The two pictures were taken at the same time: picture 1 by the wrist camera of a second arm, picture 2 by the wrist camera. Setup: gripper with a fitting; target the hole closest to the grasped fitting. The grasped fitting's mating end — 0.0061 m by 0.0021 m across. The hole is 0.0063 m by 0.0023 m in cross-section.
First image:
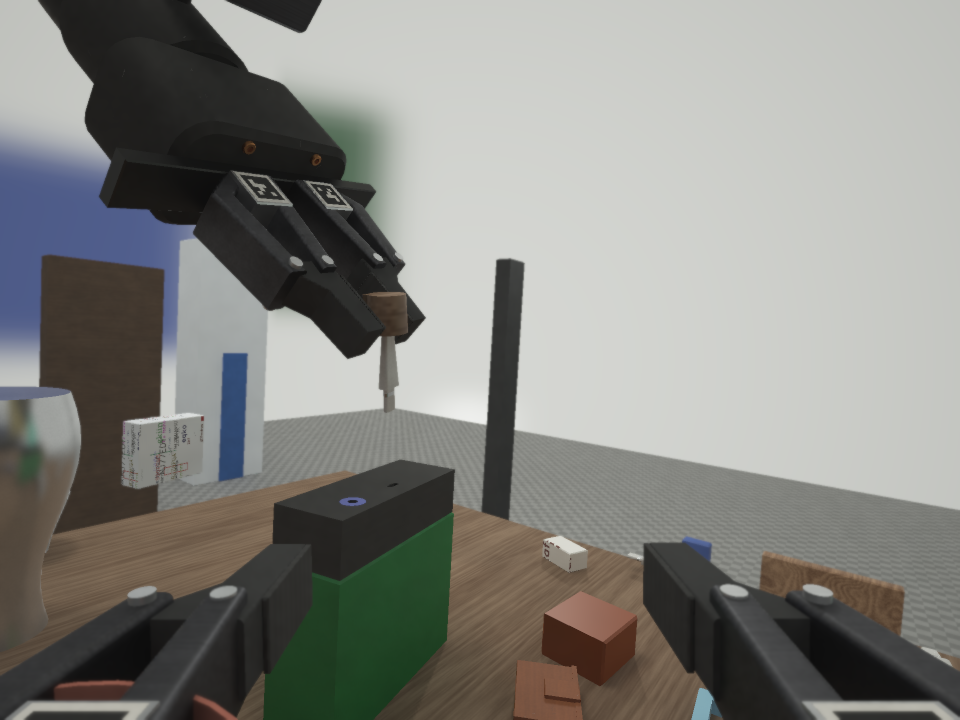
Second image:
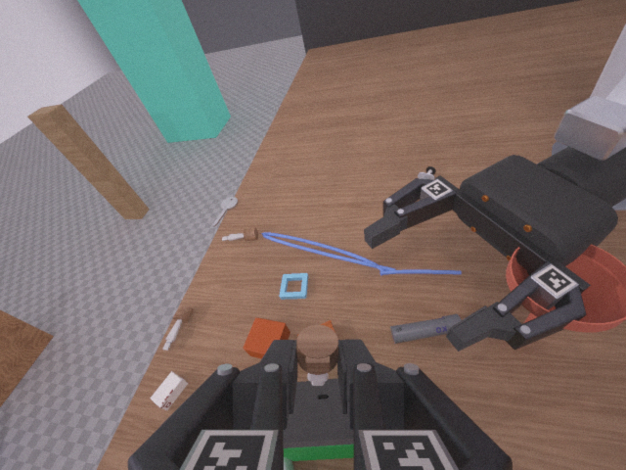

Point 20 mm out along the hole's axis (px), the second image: (316, 386)
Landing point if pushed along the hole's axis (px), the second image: (328, 399)
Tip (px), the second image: (317, 383)
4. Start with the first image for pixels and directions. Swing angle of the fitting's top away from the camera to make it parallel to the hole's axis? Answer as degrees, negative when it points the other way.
+11
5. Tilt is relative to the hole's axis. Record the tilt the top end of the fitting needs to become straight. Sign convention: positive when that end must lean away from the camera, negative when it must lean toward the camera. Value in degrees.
11°
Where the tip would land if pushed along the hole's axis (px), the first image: (385, 485)
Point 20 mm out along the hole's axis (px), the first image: (395, 435)
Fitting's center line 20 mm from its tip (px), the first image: (388, 361)
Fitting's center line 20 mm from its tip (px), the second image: (317, 367)
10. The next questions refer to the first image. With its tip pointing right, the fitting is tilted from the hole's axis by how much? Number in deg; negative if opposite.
+4
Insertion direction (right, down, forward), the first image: [-0.06, 1.00, 0.05]
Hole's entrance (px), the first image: (392, 484)
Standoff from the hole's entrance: 30 mm
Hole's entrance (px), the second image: (323, 396)
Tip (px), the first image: (389, 410)
